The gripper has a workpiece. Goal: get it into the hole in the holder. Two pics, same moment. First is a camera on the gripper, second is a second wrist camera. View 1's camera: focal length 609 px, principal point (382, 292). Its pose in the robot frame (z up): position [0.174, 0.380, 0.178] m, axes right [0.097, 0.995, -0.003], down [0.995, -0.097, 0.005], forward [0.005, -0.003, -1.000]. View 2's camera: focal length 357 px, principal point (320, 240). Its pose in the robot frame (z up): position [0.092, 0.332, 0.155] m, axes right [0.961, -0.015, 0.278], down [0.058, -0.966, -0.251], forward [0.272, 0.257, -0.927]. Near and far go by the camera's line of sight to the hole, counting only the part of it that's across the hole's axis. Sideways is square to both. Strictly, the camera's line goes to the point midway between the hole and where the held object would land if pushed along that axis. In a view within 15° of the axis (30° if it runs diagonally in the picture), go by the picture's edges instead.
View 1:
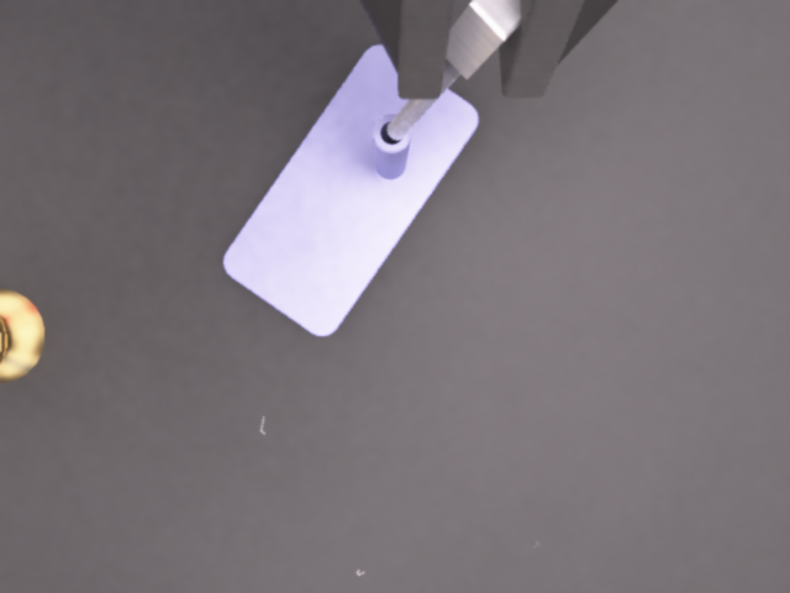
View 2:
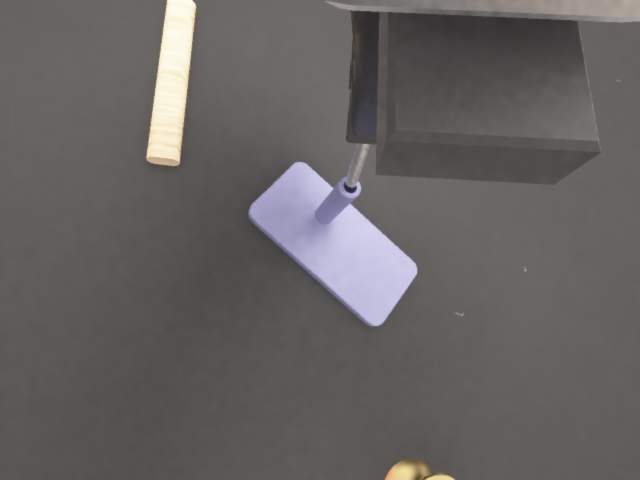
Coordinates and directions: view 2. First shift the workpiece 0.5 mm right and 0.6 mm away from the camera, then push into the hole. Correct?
No. That move goes the wrong way. Swing the workpiece's rear end 17.4 degrees right and 10.5 degrees toward the camera, pivoting on its lower end. Shift the workpiece 0.5 mm right and 0.6 mm toward the camera. Then push it straight in.
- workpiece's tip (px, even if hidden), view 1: (395, 131)
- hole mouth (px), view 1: (392, 133)
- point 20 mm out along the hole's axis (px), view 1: (393, 106)
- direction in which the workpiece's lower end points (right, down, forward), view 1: [-0.31, 0.14, 0.94]
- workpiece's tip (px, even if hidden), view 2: (350, 183)
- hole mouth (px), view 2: (350, 186)
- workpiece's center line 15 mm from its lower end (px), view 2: (360, 153)
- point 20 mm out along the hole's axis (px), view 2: (372, 162)
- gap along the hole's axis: 0.7 mm
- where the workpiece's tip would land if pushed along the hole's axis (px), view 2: (350, 184)
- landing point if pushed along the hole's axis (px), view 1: (395, 132)
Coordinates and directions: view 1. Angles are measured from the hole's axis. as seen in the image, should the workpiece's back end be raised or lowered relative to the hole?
it should be lowered.
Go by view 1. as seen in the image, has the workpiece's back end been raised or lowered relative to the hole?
it's been raised.
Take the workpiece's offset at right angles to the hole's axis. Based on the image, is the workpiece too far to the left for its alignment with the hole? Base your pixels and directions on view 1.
No
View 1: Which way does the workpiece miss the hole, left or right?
right
